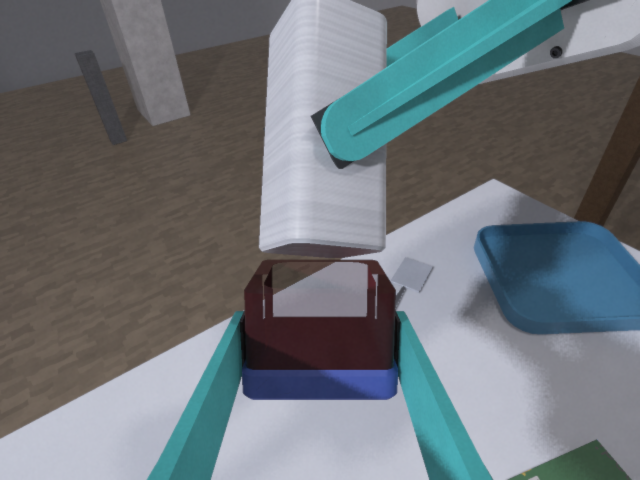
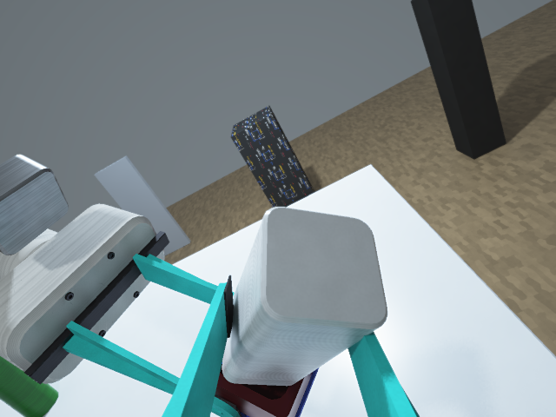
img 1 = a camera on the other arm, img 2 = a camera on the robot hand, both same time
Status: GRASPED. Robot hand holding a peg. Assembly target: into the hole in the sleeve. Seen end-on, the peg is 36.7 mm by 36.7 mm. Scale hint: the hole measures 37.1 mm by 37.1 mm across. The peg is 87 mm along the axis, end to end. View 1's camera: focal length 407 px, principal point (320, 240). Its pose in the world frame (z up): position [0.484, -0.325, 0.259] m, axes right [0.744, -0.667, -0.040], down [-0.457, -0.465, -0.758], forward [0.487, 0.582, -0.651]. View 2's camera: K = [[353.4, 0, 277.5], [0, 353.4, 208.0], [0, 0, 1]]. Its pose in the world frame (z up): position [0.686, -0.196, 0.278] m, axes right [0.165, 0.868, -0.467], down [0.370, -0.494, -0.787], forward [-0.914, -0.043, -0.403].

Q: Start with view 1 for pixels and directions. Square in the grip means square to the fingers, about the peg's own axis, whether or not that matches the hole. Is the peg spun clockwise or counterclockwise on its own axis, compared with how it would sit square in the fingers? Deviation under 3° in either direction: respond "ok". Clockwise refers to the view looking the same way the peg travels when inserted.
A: ok

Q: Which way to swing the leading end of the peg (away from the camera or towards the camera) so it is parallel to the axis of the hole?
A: away

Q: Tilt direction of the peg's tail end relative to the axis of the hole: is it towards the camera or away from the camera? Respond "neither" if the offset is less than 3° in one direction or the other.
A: away

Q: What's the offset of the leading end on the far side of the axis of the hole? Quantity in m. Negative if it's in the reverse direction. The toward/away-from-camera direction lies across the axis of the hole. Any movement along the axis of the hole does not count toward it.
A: 0.0000

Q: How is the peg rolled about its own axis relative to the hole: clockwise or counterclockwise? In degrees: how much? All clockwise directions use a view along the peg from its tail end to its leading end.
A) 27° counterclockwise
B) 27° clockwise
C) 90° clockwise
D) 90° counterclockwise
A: A
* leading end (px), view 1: (320, 251)
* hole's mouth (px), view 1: (320, 273)
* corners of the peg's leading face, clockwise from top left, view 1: (258, 252), (295, 241), (388, 250), (337, 258)
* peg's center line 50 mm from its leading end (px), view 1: (323, 119)
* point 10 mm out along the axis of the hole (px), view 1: (320, 246)
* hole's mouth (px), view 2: (263, 350)
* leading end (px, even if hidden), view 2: (262, 343)
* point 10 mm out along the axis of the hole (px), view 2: (261, 341)
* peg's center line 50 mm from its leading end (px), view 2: (289, 306)
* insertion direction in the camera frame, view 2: [0.03, 0.72, 0.70]
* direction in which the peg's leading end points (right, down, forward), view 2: [-0.24, 0.57, 0.78]
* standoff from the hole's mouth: 0.0081 m
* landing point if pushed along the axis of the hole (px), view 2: (262, 350)
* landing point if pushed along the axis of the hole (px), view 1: (320, 273)

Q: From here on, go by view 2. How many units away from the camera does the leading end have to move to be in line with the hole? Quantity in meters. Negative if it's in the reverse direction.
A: 0.0000

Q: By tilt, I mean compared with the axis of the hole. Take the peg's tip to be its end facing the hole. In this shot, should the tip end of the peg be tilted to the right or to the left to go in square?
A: It should be tilted to the right.
